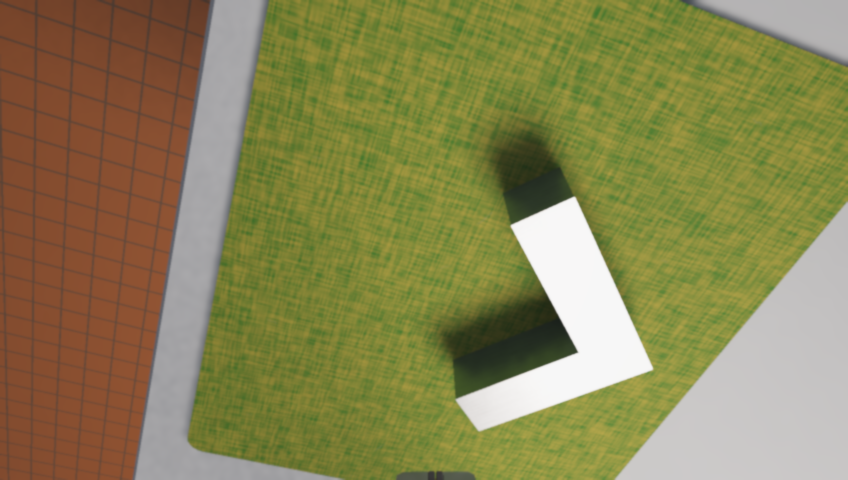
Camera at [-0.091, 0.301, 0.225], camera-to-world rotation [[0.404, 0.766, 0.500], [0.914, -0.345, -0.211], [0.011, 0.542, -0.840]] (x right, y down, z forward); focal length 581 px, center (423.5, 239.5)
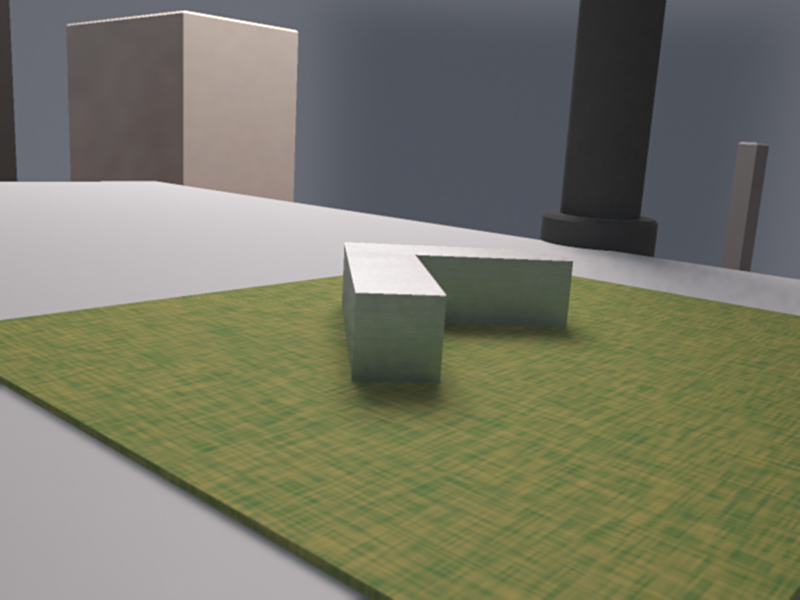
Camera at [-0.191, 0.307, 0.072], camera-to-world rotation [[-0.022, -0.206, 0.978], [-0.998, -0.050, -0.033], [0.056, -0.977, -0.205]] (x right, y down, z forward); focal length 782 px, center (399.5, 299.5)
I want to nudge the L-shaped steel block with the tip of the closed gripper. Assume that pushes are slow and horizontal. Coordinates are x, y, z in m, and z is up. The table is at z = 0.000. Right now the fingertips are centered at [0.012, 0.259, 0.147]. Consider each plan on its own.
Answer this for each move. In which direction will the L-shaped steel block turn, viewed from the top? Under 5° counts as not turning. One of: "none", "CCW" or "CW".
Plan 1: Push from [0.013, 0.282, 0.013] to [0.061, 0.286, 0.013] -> none
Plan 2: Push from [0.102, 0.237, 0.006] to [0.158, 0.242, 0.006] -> CCW
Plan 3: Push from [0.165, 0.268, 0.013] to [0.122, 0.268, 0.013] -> CW
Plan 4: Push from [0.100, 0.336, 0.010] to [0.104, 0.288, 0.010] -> none
